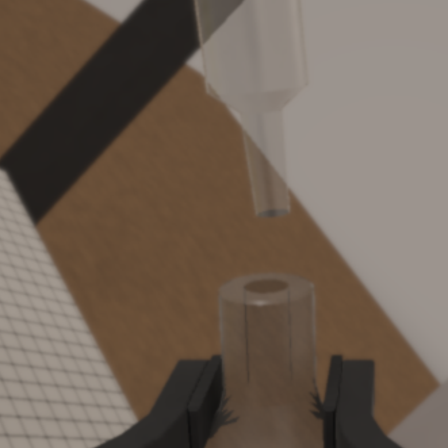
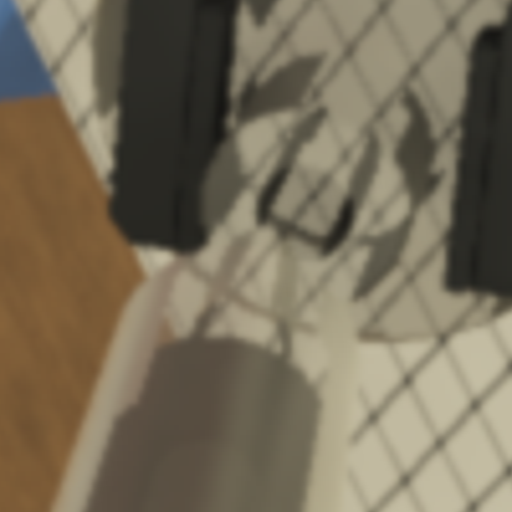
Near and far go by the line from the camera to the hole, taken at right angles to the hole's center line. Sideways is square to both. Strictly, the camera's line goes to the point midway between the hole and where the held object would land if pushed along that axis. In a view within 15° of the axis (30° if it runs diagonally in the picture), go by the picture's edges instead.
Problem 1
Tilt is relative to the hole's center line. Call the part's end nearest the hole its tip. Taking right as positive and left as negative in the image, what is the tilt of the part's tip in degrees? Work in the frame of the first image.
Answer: 5°

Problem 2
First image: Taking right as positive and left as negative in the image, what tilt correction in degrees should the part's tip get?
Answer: -5°

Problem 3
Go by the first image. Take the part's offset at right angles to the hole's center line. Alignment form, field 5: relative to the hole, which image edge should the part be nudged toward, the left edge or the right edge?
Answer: Left edge

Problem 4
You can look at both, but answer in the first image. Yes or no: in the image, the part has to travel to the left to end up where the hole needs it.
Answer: Yes
